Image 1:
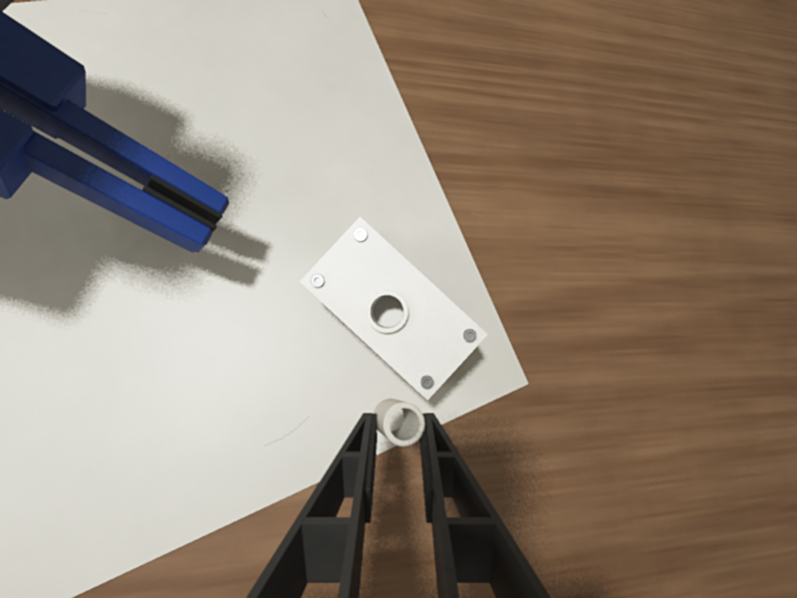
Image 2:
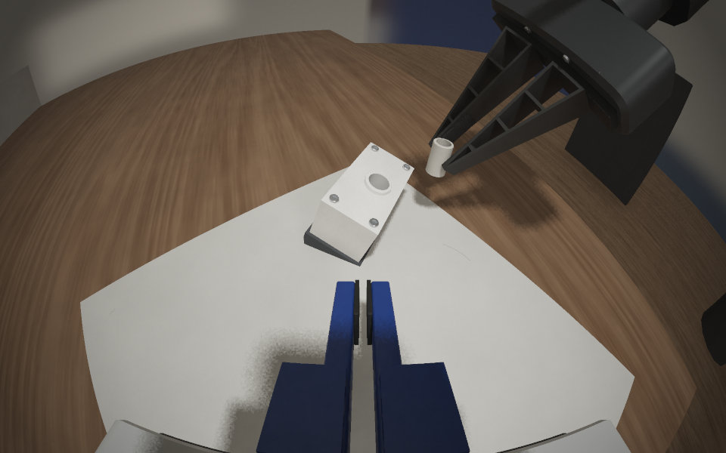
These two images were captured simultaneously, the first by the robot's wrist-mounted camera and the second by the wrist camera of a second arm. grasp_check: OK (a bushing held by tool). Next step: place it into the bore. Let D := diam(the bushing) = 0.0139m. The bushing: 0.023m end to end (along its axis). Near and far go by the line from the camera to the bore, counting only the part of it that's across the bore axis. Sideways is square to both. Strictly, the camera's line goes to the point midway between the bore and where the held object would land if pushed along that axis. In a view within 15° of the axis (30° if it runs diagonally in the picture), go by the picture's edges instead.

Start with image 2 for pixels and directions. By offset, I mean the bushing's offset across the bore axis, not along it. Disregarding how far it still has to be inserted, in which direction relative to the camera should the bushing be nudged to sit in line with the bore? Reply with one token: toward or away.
toward
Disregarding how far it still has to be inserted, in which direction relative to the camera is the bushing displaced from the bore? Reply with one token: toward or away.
away
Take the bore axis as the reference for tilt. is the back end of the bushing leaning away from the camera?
yes
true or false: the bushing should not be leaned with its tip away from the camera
false
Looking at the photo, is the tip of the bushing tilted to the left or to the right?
To the right.
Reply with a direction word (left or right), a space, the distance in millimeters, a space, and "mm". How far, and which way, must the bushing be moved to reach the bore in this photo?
left 27 mm
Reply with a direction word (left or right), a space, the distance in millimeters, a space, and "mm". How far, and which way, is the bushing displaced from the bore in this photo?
right 27 mm
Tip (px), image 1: (390, 416)
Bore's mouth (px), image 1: (386, 311)
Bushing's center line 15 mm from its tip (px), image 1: (399, 421)
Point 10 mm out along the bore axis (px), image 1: (386, 311)
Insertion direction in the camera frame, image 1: [0.00, 0.03, 1.00]
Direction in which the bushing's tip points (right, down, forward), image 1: [-0.22, 0.19, 0.96]
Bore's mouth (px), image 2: (379, 181)
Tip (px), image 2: (435, 171)
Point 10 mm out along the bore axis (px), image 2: (385, 170)
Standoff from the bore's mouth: 10 mm
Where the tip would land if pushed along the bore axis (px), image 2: (428, 181)
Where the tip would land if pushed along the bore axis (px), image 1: (391, 409)
